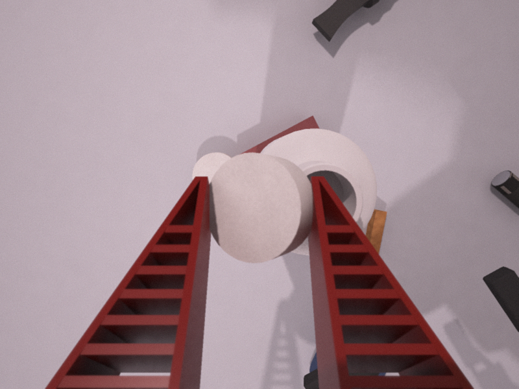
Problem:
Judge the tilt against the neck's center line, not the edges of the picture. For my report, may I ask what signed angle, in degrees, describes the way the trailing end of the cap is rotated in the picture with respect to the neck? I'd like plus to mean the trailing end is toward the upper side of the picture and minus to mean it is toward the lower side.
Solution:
+6°

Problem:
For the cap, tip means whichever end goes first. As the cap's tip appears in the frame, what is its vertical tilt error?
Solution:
Tip tilted down

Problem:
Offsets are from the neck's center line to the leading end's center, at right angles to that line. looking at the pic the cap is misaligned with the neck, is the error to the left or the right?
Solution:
to the left

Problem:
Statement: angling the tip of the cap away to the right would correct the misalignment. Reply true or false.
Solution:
false

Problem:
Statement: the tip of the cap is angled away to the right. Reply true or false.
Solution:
true
